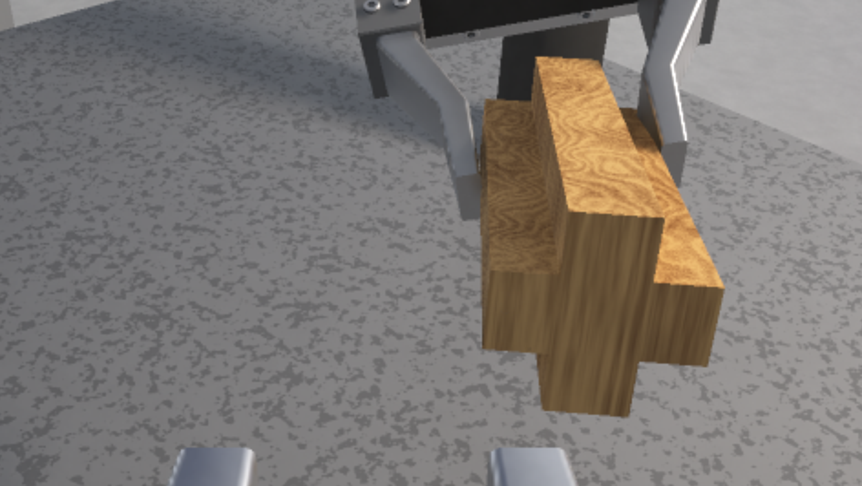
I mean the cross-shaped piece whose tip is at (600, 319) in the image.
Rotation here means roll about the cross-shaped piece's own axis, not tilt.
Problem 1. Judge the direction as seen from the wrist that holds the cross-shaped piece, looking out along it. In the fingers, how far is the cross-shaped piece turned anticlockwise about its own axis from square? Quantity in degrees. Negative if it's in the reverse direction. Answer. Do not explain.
12
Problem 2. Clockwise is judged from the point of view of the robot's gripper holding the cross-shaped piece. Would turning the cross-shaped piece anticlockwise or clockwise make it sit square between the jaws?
clockwise
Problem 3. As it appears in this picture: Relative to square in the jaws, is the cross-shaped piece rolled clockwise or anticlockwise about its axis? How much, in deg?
clockwise, 12 degrees
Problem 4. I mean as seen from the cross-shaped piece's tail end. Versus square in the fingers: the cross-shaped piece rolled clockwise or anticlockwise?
anticlockwise
